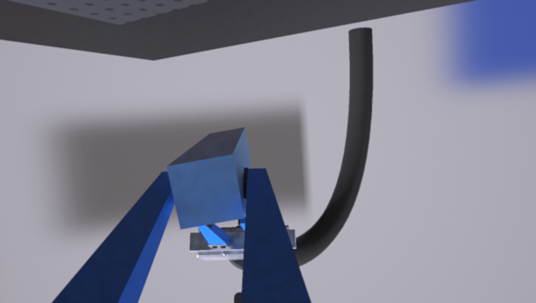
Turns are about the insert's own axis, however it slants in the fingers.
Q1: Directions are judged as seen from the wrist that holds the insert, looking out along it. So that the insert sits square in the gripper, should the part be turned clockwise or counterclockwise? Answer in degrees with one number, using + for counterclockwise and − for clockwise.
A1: -8
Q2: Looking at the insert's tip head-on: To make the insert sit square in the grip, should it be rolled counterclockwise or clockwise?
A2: counterclockwise
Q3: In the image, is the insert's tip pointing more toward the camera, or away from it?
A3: away
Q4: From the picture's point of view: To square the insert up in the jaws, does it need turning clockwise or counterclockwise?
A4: clockwise
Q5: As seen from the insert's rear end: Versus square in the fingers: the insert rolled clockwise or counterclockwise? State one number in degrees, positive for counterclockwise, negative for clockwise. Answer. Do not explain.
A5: 8
